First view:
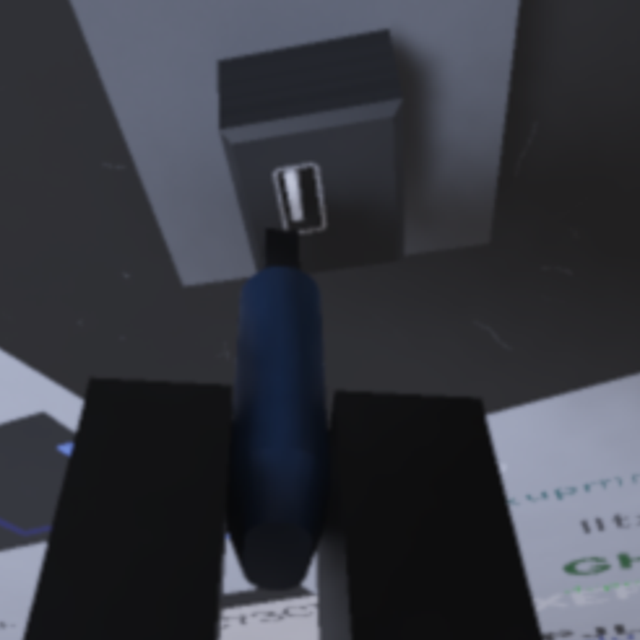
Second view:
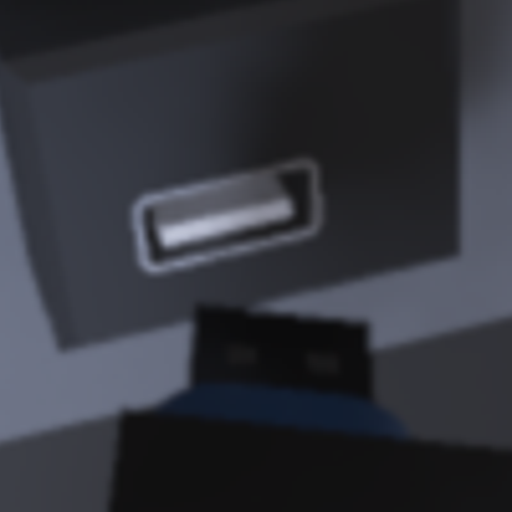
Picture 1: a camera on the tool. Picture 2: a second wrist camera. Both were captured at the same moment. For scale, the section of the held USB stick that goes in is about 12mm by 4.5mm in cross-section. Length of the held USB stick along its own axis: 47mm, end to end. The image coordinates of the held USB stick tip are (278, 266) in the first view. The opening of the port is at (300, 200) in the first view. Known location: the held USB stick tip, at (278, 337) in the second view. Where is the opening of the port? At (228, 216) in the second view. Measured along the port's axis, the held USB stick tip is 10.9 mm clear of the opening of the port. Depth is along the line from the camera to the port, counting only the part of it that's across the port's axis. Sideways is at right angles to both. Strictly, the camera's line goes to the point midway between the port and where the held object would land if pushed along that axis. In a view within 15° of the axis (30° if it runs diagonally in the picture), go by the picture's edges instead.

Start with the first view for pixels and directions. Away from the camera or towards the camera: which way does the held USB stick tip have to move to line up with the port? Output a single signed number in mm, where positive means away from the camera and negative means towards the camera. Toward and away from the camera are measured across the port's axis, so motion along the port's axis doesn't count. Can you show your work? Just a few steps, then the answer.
The first view: tip at (278, 266), port at (300, 200)
The second view: tip at (278, 337), port at (228, 216)
Let g be the gap along the axis, d the offset away from the first view's camera, and s the offset to the right in the first view
s ≈ -3.7 mm
In the first view it looks 8.3 mm out along the axis: 0.73 g + 0.68 d + 0.01 s = 8.3
In the second view it looks -1.1 mm across the axis (right is positive): 0.91 d + 0.41 s = -1.1
Solving: g = 11.0 mm, d = 0.5 mm
Answer: -0.5
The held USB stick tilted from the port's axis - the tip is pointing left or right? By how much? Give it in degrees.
right, 2°
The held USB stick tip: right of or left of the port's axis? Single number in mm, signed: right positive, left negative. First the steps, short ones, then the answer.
Tip at (278, 266), port at (300, 200)
Gap along the axis ≈ 10.9 mm
Pushed straight in, it lands at (274, 205)
Its miss has a component of 26.6 px left
Scale that way ≈ 7.16 px/mm
Offset = 26.6 / 7.16 = 3.7 mm
Answer: -3.7
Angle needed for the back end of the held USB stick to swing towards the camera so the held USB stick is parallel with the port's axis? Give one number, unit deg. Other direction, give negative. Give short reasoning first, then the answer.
If it were straight, the held USB stick would be seen about 51° from end-on
It's seen about 35° from end-on
Its back end leans 51 - 35 = 16° towards the camera, so its tip points away from the camera
Answer: -16
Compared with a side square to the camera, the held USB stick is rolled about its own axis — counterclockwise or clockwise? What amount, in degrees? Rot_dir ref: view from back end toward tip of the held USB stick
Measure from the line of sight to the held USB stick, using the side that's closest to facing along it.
clockwise, 3°
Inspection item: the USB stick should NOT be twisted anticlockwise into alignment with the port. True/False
False
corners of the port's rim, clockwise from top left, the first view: (275, 171), (314, 164), (323, 227), (287, 232)
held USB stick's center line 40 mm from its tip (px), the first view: (277, 497)
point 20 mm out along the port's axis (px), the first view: (311, 317)
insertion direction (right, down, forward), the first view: [-0.01, -0.86, 0.51]
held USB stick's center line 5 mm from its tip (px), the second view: (278, 380)
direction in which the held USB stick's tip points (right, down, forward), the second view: [0.06, -0.68, 0.73]
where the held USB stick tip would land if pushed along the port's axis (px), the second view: (236, 260)
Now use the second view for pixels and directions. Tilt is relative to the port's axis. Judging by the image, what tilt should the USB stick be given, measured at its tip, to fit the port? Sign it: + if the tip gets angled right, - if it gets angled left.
-16°
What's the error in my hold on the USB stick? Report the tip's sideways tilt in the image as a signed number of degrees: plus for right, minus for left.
16°
